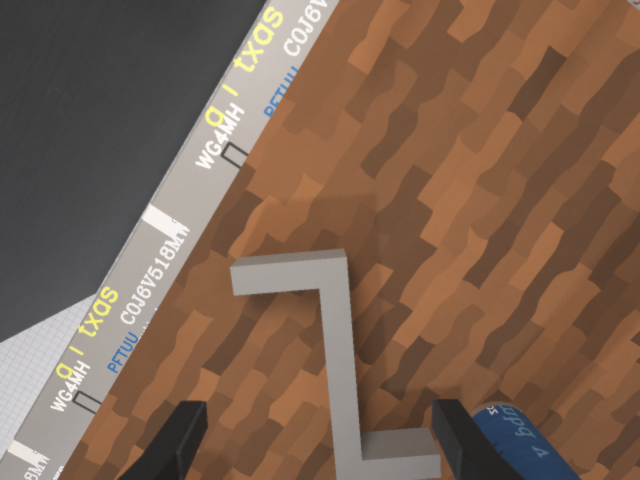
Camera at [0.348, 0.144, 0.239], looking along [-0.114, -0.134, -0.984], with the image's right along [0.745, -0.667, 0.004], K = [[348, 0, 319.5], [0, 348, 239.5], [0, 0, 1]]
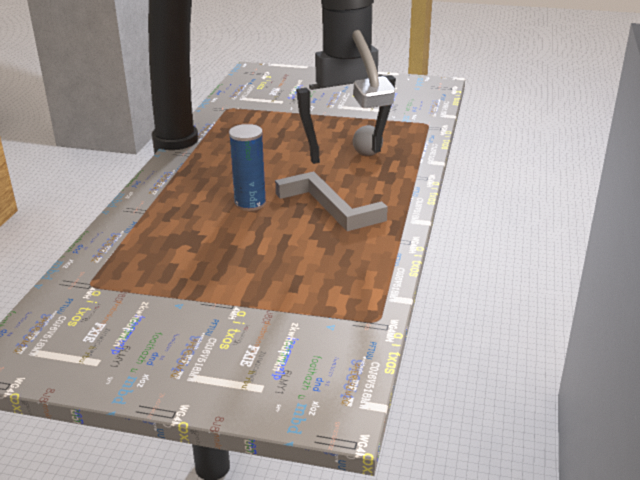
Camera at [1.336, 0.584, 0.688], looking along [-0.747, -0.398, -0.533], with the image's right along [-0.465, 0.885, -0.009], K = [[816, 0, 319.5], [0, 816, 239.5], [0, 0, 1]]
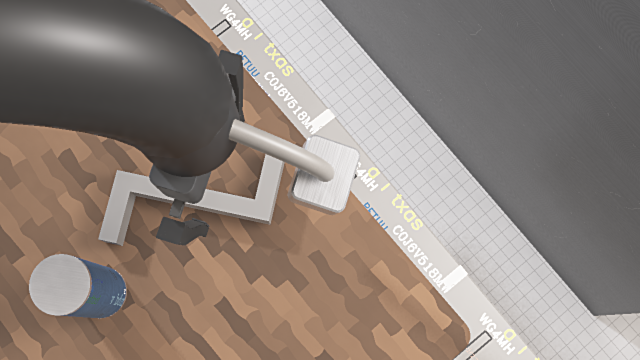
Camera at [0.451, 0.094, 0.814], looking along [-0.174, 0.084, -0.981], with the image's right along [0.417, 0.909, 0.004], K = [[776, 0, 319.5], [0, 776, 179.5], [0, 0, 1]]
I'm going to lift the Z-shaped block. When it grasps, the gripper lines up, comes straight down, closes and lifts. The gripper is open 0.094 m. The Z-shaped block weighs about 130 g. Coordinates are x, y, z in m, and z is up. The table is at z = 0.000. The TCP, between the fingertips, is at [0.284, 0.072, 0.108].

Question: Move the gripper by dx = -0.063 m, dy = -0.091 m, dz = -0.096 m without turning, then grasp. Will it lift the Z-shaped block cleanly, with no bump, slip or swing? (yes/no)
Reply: no
